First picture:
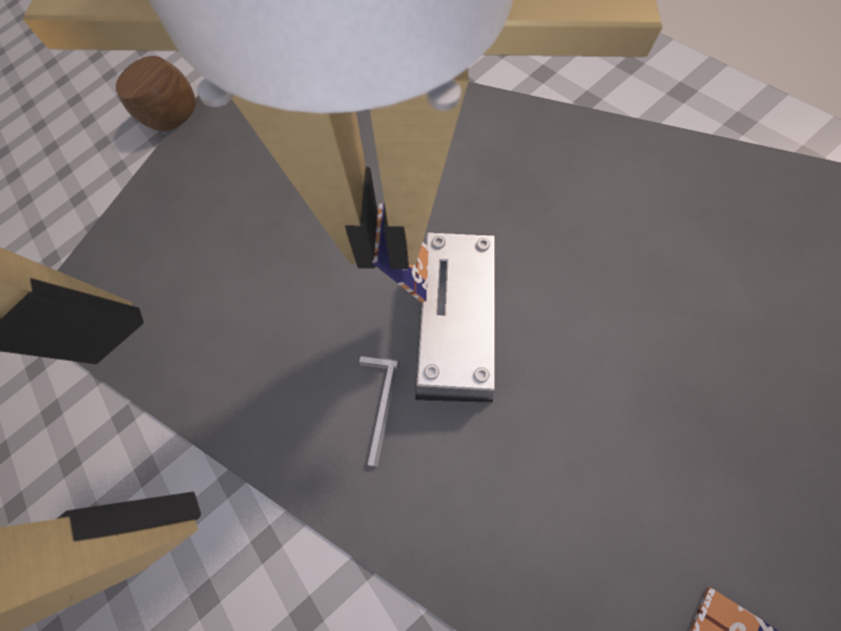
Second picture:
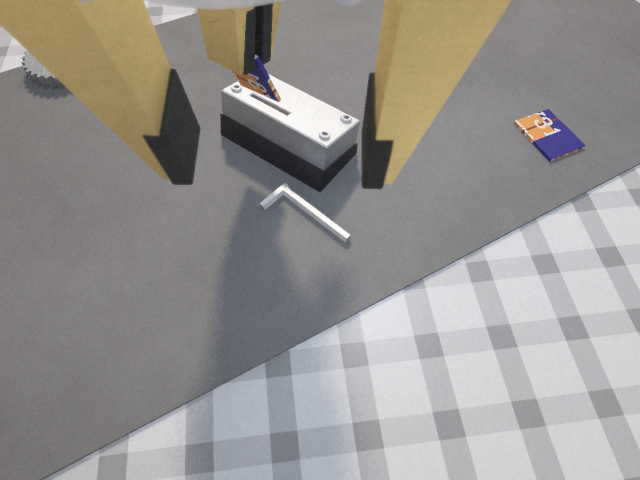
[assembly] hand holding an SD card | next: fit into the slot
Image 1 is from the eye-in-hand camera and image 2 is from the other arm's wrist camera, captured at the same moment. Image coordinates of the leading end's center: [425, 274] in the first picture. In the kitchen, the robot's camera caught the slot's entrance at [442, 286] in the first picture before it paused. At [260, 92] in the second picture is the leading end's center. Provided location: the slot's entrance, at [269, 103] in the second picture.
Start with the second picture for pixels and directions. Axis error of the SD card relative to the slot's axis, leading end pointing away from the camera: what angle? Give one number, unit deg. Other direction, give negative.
23

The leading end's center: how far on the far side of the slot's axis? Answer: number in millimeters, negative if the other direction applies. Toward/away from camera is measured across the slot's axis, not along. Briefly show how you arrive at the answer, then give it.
The second picture: leading end at [260, 92], slot at [269, 103]
The first picture: leading end at [425, 274], slot at [442, 286]
Let g be the gap along the axis, d the offset away from the second picture's camera, and s the offset to the right in the second picture
s ≈ -4.6 mm
In the second picture it looks 5.0 mm out along the axis: 0.83 g + 0.55 d + 0.01 s = 5.0
In the first picture it looks -7.0 mm across the axis (right is positive): 0.75 d + 0.66 s = -7.0
Solving: g = 9.6 mm, d = -5.3 mm
Answer: -5.3
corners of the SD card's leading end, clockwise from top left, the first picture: [424, 249], [429, 248], [426, 301], [421, 302]
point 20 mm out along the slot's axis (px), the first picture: [444, 263]
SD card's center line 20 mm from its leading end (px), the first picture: [397, 249]
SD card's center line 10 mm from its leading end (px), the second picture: [253, 80]
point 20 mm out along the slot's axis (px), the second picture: [271, 67]
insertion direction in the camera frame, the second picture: [-0.12, 0.65, 0.75]
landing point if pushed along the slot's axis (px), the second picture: [260, 109]
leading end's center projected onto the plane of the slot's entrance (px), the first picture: [425, 284]

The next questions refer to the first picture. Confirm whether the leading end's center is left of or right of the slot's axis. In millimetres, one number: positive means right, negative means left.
-7.0
